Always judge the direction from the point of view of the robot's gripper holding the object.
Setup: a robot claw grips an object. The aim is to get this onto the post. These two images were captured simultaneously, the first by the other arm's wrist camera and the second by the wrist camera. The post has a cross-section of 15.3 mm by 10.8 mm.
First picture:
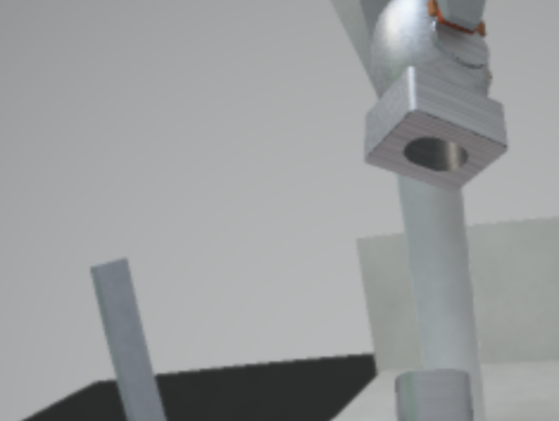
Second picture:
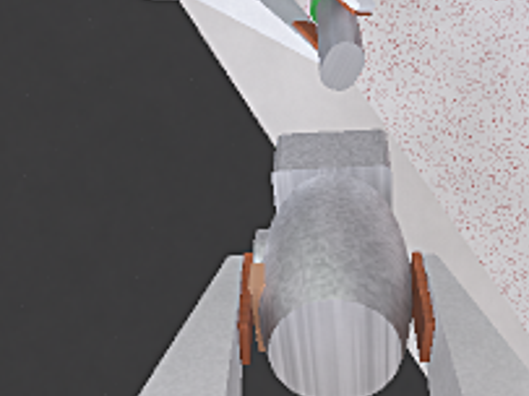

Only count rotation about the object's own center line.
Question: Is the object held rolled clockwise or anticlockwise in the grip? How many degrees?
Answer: Anticlockwise, 4°
